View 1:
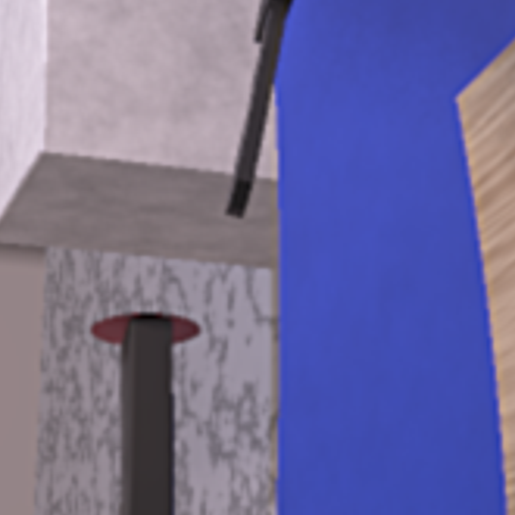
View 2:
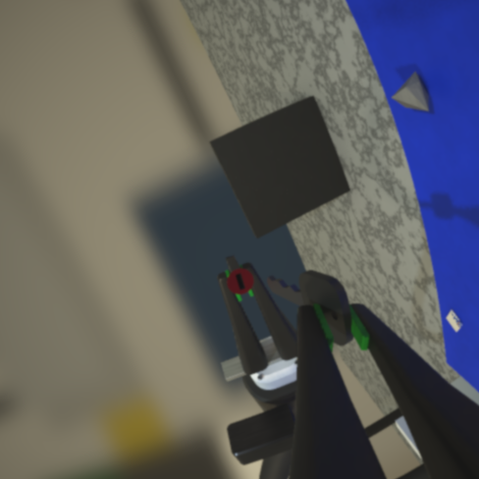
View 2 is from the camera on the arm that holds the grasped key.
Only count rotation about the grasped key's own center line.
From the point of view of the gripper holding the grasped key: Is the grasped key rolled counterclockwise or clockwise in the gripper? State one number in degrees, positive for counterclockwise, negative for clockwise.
16
